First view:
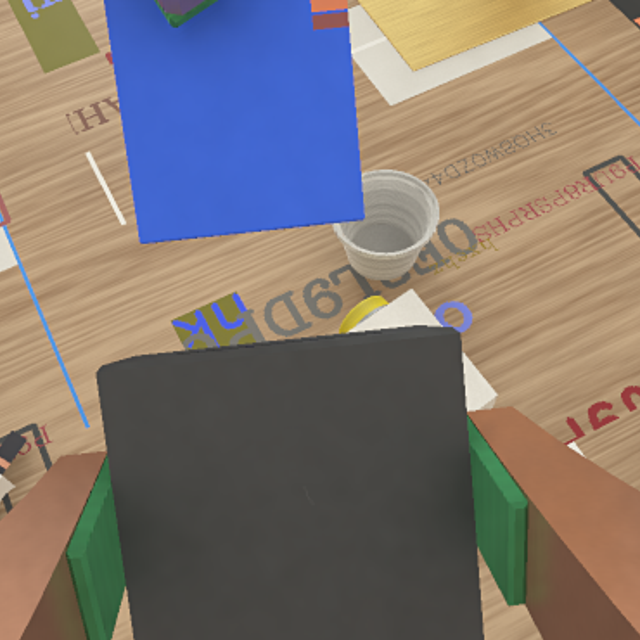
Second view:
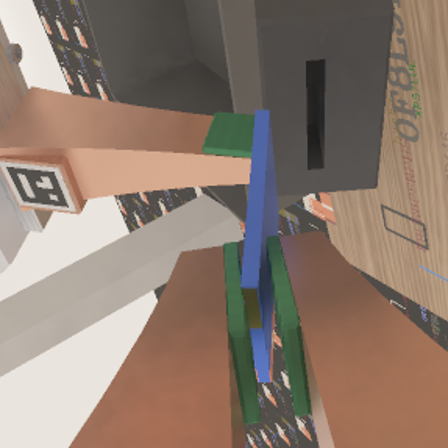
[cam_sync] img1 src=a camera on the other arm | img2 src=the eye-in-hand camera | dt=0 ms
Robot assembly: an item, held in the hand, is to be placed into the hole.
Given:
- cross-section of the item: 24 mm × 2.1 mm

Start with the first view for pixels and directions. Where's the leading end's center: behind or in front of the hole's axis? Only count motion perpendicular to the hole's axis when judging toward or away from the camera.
in front
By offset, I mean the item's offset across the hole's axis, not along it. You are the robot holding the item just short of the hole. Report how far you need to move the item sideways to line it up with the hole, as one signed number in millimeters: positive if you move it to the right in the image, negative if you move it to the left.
+1.7 mm
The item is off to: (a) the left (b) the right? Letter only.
a
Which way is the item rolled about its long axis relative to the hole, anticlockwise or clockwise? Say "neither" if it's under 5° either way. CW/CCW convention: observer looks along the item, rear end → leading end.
neither
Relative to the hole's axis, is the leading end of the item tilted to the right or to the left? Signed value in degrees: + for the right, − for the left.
0
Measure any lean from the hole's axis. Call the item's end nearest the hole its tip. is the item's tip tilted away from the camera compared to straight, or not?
yes
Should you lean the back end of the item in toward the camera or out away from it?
away
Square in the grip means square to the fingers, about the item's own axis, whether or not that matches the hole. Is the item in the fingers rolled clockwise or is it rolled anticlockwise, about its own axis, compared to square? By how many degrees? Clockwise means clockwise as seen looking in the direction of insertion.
0°
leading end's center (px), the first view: (252, 232)
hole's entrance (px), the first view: (279, 343)
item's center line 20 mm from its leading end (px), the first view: (229, 30)
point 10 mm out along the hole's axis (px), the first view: (270, 259)
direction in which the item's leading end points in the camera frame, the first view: [0.11, 0.97, 0.23]
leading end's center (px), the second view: (268, 166)
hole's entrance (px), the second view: (315, 119)
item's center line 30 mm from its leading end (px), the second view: (258, 326)
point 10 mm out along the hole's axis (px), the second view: (321, 158)
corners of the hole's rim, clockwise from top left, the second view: (305, 60), (325, 59), (324, 168), (307, 170)
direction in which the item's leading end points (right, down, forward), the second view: [0.05, -0.75, 0.65]
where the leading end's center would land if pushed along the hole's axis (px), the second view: (264, 116)
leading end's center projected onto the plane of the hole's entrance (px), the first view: (265, 347)
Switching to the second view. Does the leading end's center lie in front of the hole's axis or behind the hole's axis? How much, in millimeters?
in front, 2.1 mm
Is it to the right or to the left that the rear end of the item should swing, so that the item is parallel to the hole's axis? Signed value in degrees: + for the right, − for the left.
5
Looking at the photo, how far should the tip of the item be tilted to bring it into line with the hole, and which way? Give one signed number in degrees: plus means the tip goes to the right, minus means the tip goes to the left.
-5°
